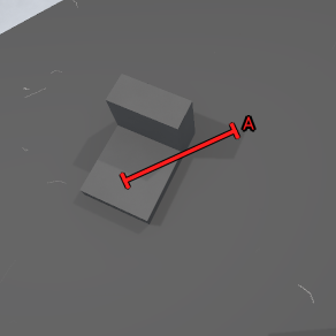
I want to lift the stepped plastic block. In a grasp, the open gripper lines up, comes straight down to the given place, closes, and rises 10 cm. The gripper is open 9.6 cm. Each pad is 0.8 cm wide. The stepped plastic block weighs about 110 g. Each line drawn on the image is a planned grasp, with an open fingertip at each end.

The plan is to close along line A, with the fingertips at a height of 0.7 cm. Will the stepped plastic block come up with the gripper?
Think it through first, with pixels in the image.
Open fingertips: (125, 180) and (234, 130)
Way in: a finger hits the stepped plastic block at (121, 174).
Answer: No
